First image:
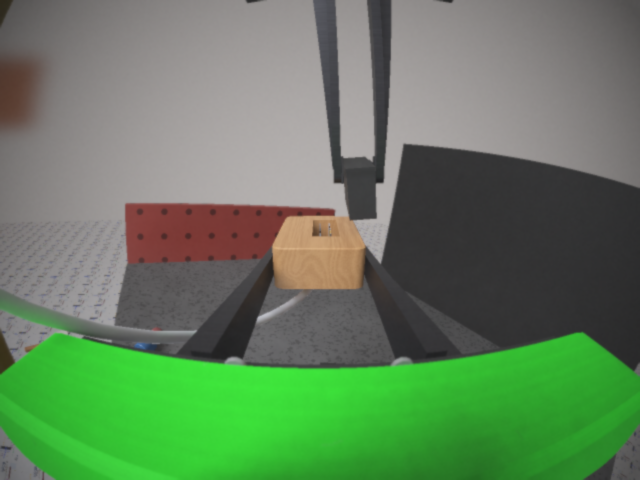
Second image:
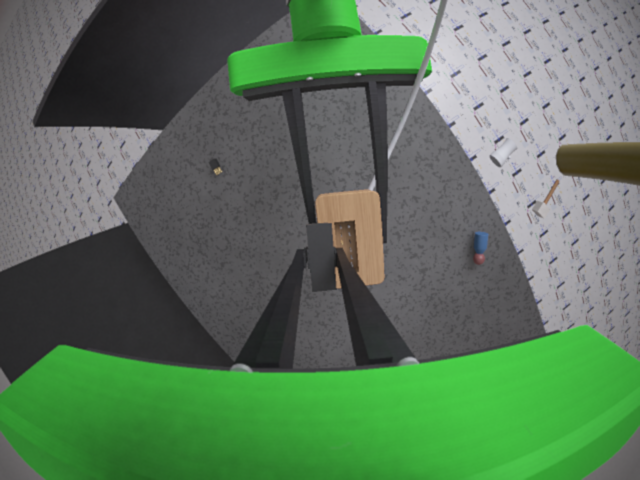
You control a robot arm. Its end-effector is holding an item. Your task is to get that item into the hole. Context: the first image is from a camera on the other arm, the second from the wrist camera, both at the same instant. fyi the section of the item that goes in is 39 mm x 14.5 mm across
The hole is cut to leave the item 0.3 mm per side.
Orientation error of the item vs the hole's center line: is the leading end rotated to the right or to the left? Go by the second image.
left

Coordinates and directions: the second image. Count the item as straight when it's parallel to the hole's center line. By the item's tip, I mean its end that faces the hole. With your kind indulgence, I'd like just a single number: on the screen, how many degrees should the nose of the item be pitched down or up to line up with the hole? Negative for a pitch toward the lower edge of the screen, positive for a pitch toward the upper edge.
+7°

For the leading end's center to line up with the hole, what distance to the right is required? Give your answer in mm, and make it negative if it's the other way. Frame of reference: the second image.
20

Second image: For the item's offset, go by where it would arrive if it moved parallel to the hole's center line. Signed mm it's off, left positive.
20 mm

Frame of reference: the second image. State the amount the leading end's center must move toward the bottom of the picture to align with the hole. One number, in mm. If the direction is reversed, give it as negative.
0

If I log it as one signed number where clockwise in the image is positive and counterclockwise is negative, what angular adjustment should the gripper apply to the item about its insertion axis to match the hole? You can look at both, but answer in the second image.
-2°

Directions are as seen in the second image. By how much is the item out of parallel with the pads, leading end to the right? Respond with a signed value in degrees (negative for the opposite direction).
-4

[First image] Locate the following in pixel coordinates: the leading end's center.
(359, 208)

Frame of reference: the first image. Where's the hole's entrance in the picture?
(325, 227)

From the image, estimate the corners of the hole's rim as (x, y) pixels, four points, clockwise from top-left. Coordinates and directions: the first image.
(313, 219), (335, 219), (339, 236), (311, 236)

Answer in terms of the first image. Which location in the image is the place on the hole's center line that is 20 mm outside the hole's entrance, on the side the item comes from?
(325, 194)

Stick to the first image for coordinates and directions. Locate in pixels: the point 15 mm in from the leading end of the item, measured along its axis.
(358, 183)

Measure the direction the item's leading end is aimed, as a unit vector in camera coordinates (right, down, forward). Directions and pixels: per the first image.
[0.10, 0.91, 0.40]

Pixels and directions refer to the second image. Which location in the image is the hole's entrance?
(346, 247)

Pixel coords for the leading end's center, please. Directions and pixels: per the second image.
(318, 251)

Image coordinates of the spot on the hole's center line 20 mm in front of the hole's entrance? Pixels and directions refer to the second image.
(349, 255)

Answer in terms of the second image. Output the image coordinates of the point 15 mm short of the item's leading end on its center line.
(320, 254)

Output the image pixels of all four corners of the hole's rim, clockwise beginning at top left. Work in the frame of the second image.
(333, 222), (354, 220), (359, 272), (339, 274)

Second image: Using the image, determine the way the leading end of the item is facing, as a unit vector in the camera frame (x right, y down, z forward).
[-0.07, -0.10, 0.99]

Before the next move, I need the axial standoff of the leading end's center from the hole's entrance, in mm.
12

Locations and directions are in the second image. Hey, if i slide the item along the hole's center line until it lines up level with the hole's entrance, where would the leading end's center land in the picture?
(319, 247)

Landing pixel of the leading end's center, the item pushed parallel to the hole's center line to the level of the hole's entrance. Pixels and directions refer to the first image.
(358, 228)

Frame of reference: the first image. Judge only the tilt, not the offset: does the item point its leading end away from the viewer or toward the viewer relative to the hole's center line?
away
